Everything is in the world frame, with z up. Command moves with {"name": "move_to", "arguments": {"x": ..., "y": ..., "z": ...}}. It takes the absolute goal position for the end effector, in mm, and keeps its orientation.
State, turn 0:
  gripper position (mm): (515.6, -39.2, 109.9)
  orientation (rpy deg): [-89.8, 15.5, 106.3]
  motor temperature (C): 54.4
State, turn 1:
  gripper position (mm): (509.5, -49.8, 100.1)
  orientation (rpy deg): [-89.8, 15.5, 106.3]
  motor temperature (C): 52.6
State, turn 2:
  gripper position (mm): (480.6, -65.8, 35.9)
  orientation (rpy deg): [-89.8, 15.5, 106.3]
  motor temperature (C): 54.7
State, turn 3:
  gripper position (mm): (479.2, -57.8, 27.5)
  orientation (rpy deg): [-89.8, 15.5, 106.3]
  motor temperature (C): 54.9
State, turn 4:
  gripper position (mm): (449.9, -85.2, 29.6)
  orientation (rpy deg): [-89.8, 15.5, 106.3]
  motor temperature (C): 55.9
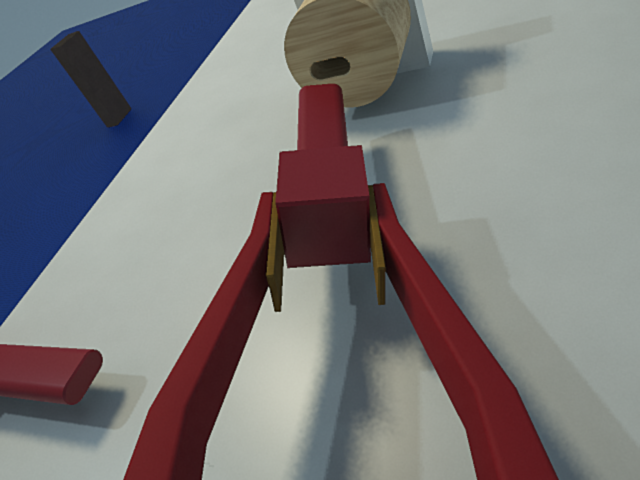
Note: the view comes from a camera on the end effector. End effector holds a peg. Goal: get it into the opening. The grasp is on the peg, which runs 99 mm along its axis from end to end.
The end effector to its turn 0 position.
{"name": "move_to", "arguments": {"x": 515.6, "y": -39.2, "z": 109.9}}
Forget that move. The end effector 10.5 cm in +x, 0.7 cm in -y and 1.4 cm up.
{"name": "move_to", "arguments": {"x": 554.9, "y": -92.2, "z": 43.6}}
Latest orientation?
[-89.8, 15.5, 106.3]
